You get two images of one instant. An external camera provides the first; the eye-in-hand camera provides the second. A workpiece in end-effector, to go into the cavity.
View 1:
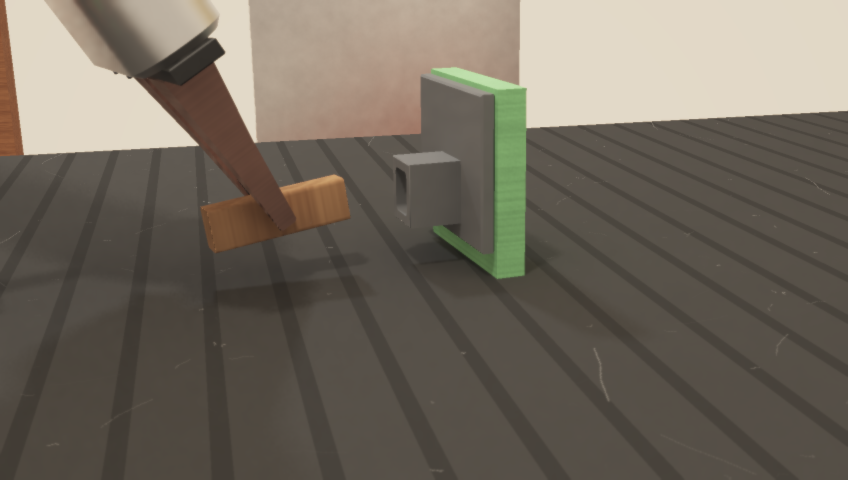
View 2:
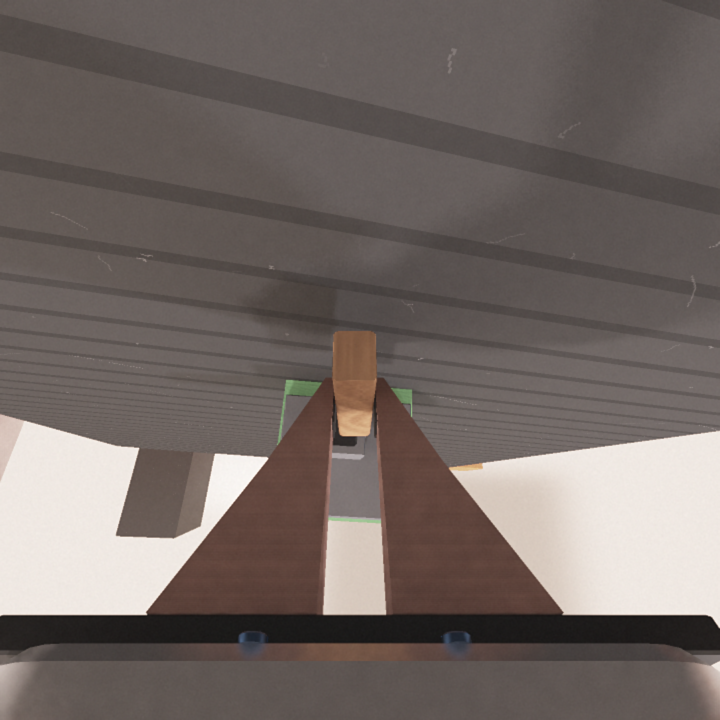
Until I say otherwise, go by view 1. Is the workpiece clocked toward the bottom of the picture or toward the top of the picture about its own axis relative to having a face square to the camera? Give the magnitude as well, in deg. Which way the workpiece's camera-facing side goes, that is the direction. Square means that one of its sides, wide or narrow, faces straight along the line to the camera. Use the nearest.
down, 13°

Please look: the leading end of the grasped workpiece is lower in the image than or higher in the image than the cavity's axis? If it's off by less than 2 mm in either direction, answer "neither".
neither

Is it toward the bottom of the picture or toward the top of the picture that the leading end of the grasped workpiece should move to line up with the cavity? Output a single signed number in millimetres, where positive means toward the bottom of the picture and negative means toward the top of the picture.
0.1

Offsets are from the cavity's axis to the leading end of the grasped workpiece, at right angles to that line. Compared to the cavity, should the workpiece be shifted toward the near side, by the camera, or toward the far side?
Toward the near side, 3.3 mm.

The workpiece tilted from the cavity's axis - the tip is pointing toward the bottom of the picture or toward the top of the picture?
up

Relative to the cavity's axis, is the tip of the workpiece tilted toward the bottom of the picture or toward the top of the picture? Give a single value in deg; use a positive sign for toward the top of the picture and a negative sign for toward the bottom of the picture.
8

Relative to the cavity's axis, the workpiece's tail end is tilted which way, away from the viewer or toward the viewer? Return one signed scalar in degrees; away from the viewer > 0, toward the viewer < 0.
-3

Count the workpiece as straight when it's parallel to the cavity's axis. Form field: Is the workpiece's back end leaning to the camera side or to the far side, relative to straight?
The back end leans 3° to the camera side.

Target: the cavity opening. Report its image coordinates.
(401, 191)

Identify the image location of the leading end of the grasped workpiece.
(342, 196)

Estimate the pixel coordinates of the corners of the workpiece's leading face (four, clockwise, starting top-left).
(333, 173), (343, 178), (351, 219), (340, 214)

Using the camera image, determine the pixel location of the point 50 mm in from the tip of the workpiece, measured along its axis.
(219, 226)

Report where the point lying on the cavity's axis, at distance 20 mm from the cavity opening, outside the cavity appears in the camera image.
(353, 195)

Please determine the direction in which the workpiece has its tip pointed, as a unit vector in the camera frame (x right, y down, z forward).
[0.90, -0.25, 0.35]

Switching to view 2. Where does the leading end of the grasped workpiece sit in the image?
(354, 416)

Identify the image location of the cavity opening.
(343, 427)

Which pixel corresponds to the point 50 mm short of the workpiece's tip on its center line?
(354, 362)

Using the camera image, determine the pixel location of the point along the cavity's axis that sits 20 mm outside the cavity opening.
(346, 419)

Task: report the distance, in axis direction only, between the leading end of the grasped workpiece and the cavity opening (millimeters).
23.7 mm

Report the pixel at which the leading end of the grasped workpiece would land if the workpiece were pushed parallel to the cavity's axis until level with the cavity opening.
(350, 426)

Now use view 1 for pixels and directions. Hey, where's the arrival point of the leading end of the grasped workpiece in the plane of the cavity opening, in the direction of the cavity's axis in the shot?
(398, 191)

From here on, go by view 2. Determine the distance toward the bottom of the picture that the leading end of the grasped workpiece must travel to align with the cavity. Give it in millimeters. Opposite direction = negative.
0.5
